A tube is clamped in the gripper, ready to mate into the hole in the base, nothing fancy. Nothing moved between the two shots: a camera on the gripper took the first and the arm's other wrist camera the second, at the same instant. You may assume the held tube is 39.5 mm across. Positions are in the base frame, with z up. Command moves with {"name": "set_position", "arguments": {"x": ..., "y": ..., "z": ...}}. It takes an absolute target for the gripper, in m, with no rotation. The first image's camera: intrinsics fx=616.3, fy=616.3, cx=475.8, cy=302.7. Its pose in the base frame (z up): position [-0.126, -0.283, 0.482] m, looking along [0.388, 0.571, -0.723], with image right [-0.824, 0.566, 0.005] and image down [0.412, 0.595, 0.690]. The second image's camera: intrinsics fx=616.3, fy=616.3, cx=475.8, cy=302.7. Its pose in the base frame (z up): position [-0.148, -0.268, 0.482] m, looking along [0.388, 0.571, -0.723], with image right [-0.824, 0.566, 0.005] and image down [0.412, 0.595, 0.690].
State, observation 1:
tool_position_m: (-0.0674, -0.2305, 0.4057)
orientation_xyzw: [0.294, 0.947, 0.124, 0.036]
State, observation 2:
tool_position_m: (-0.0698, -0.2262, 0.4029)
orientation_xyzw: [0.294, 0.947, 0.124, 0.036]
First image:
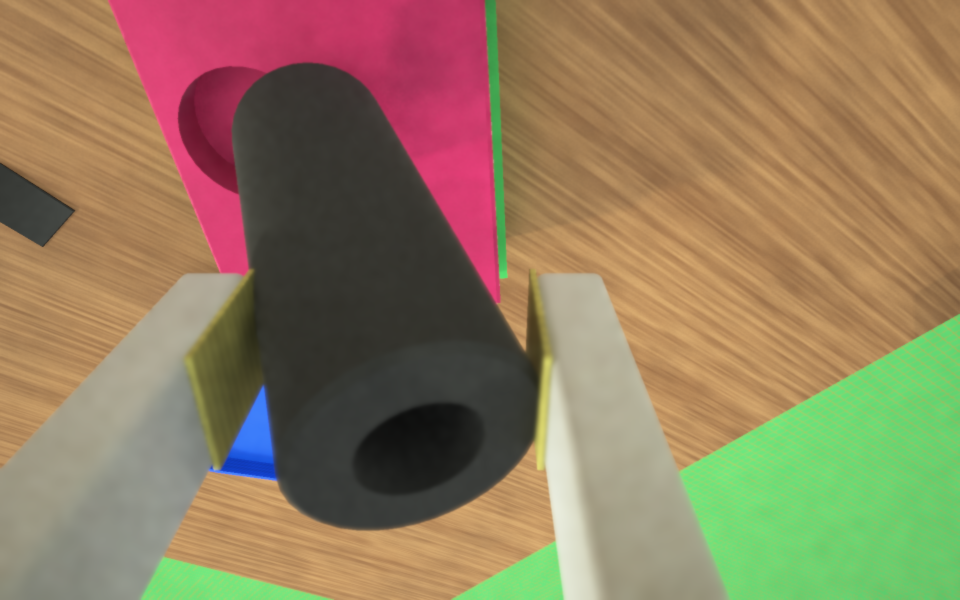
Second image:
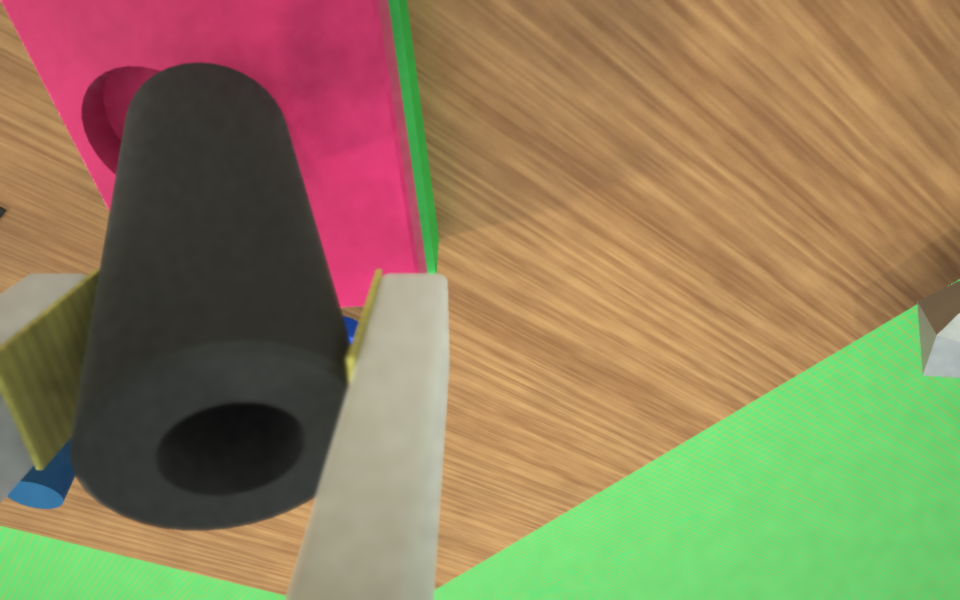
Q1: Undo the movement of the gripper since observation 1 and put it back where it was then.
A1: {"name": "set_position", "arguments": {"x": -0.0674, "y": -0.2305, "z": 0.4057}}
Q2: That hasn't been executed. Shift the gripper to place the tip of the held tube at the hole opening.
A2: {"name": "set_position", "arguments": {"x": -0.0499, "y": -0.2330, "z": 0.3917}}
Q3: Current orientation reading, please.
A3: [0.294, 0.947, 0.124, 0.036]
